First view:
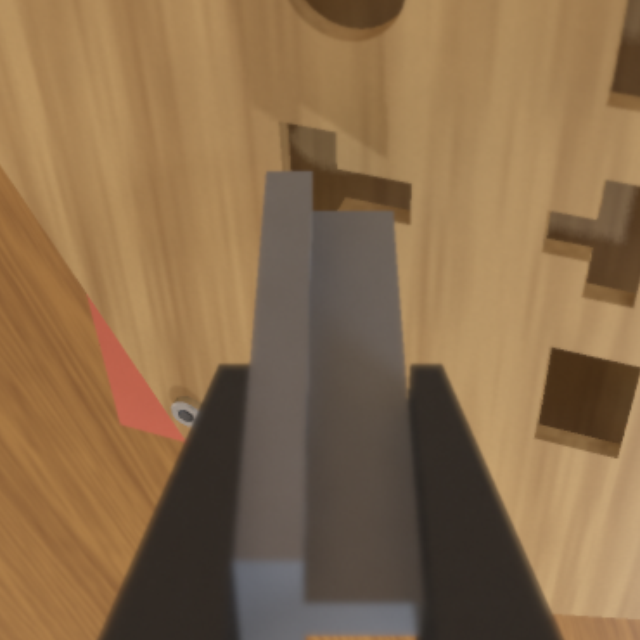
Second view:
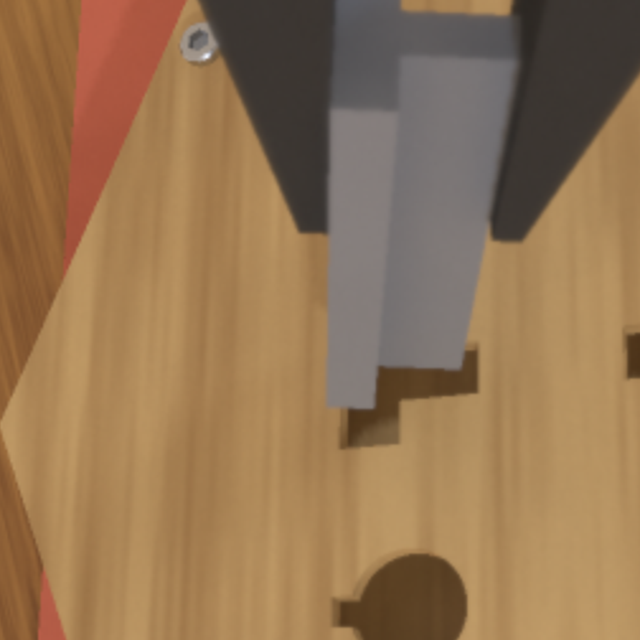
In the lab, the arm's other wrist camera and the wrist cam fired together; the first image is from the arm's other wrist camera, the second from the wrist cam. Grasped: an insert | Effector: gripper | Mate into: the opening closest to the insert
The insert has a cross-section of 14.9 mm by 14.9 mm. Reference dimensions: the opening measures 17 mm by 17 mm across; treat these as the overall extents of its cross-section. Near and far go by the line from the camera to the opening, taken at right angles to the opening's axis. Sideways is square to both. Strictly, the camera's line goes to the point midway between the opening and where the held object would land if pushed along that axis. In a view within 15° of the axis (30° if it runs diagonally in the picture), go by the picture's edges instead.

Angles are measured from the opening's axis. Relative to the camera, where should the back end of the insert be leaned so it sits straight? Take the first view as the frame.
Away from the camera
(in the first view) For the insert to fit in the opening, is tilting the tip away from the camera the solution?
No
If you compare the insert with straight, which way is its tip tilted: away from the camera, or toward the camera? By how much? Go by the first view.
Away from the camera, 14 degrees
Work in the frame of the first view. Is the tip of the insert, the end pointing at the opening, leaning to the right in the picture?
No
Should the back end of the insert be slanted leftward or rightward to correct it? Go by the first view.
It should be slanted leftward.
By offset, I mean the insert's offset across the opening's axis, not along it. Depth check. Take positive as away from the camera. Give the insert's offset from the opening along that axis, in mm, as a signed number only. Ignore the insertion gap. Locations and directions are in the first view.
-0.6
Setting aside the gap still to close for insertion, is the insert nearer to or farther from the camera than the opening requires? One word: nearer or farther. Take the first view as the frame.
nearer
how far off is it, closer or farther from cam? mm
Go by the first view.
closer, 0.6 mm
